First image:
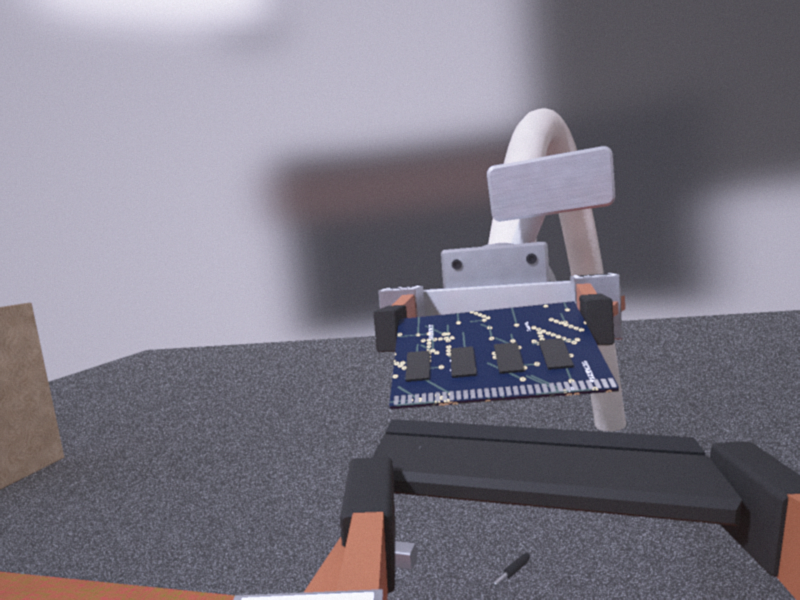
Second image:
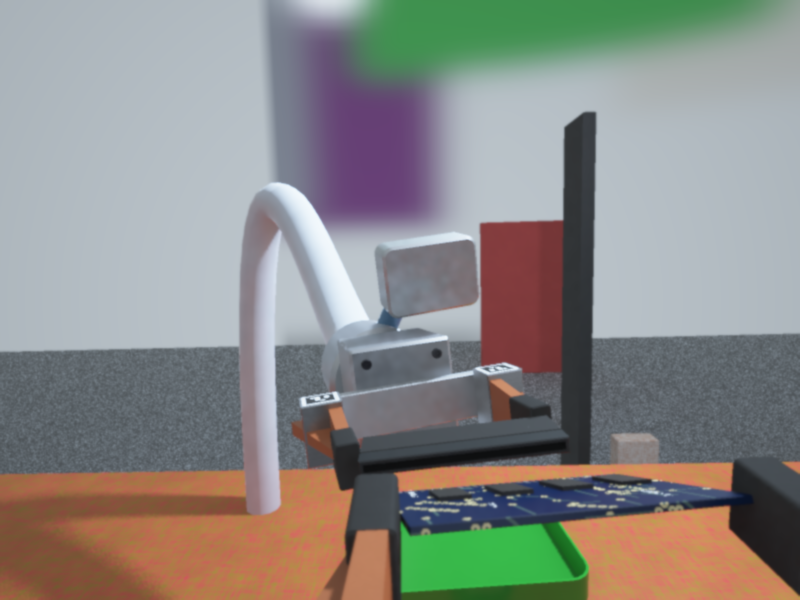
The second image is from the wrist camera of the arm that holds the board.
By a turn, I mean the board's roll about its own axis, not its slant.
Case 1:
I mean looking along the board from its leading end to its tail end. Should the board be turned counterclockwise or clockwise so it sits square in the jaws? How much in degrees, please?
Counterclockwise, 1°
